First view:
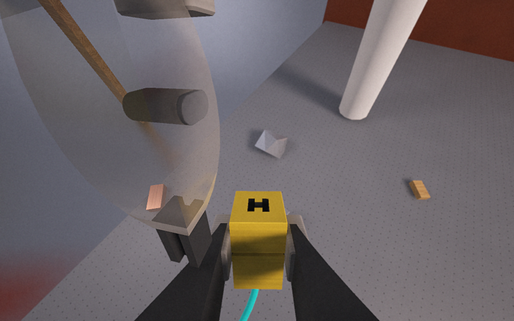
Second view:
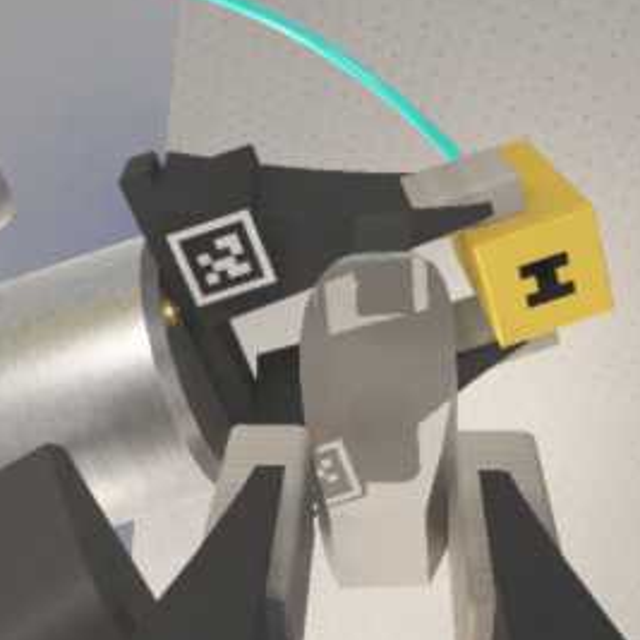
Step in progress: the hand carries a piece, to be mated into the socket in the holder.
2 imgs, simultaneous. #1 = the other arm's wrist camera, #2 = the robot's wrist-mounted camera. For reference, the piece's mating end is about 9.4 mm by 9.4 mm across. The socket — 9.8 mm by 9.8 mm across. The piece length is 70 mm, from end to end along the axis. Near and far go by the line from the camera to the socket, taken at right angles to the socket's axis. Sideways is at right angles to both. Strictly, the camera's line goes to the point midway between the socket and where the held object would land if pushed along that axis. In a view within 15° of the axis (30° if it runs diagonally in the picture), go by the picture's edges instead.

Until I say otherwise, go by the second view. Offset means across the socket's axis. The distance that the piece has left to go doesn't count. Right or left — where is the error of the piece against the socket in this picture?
Left

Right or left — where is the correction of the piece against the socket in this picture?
Right

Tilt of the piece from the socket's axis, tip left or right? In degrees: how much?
right, 9°

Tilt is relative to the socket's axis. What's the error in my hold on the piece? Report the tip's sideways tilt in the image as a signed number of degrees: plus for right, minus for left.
9°

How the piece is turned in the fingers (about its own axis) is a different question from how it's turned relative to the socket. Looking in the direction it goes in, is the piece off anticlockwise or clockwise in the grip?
anticlockwise

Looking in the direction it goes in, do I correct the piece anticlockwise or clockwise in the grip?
clockwise

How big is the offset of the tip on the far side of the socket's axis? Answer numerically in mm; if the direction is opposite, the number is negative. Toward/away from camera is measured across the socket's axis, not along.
-26

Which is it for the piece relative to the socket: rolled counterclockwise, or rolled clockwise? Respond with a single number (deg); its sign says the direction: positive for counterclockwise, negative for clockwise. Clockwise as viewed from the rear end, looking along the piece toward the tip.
-13

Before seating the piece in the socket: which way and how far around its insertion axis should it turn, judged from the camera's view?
counterclockwise 13°
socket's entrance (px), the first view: (258, 204)
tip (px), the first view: (192, 250)
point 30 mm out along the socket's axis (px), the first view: (258, 142)
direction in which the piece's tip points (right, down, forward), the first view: [0.01, 0.85, 0.53]
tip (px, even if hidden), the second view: (384, 236)
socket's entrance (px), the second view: (547, 279)
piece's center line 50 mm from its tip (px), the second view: (382, 418)
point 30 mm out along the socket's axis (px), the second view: (609, 368)
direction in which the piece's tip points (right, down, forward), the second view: [0.03, -0.42, 0.91]
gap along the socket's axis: 2 mm
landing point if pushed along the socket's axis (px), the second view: (383, 231)
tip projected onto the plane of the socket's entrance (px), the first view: (193, 255)

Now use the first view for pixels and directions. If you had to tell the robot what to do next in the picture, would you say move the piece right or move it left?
I'd say move it right.

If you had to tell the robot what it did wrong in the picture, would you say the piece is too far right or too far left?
I'd say it's too far left.

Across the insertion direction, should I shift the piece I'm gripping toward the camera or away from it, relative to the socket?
I should shift it away from the camera.
